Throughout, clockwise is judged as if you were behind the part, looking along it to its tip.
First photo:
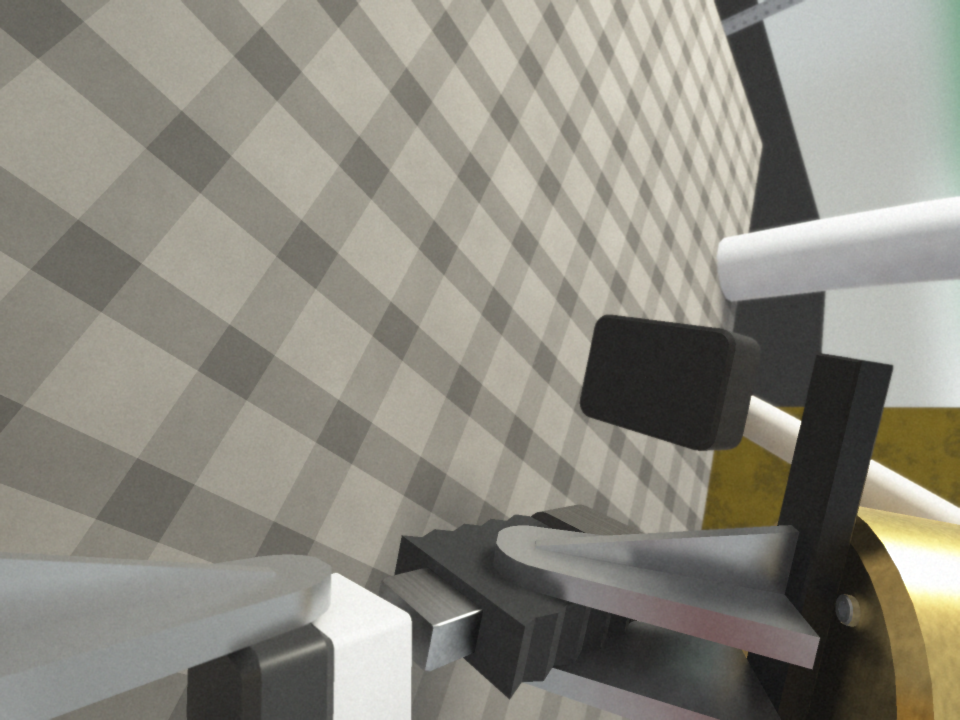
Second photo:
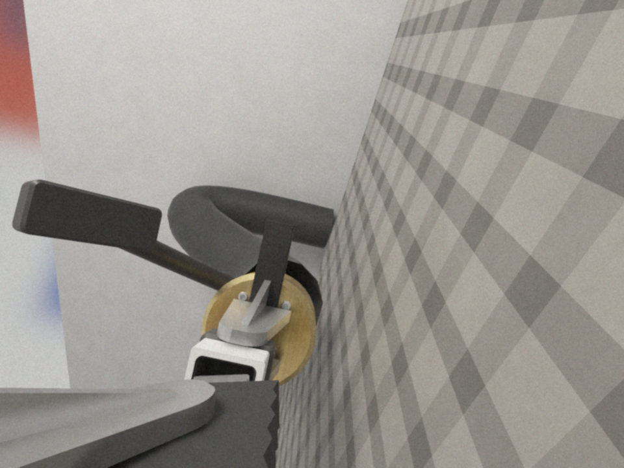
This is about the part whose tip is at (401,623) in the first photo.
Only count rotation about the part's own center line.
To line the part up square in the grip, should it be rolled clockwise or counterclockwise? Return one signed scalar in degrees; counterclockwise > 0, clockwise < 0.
0
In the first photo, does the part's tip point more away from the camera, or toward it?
Toward
